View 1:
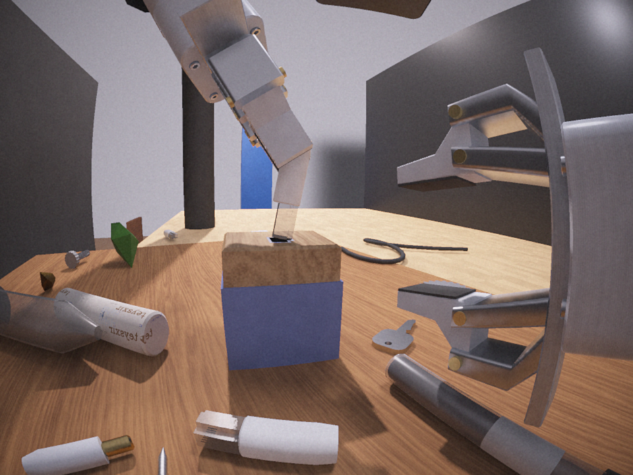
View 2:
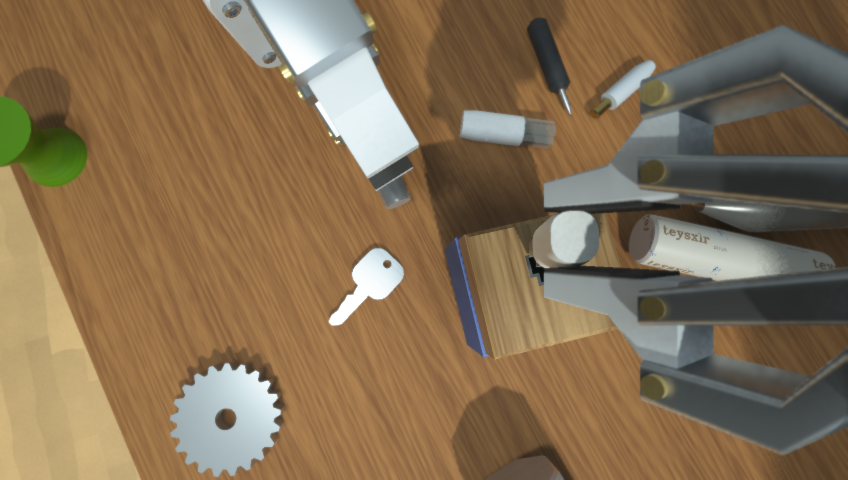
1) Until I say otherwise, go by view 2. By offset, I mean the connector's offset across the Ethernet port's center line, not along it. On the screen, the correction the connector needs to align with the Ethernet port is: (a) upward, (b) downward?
(b) downward

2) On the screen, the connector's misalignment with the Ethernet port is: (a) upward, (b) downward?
(a) upward

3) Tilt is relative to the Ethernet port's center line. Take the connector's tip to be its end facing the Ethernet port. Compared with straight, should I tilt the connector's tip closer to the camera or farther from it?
Closer to the camera.

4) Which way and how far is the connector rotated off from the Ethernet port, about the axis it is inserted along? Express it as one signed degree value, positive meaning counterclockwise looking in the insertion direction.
-13°

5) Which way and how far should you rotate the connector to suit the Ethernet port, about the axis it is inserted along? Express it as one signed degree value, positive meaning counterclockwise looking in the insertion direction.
+13°

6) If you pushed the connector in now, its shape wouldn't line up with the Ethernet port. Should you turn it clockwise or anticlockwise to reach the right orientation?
Turn it anticlockwise.
